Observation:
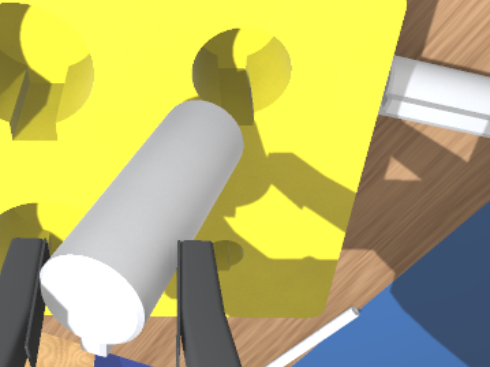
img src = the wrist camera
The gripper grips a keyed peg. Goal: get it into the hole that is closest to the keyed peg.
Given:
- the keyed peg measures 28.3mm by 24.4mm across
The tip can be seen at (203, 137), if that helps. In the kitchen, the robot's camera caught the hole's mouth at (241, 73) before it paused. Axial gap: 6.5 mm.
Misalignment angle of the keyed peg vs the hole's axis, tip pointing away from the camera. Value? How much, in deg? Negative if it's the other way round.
+9

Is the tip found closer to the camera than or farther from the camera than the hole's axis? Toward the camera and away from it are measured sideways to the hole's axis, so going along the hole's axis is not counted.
farther

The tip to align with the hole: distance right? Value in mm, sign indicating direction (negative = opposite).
+12

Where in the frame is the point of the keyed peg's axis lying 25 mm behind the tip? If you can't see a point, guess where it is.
(172, 182)

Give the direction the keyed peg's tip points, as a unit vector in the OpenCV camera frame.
[0.35, -0.56, 0.75]

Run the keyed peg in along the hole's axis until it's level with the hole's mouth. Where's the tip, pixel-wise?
(203, 123)
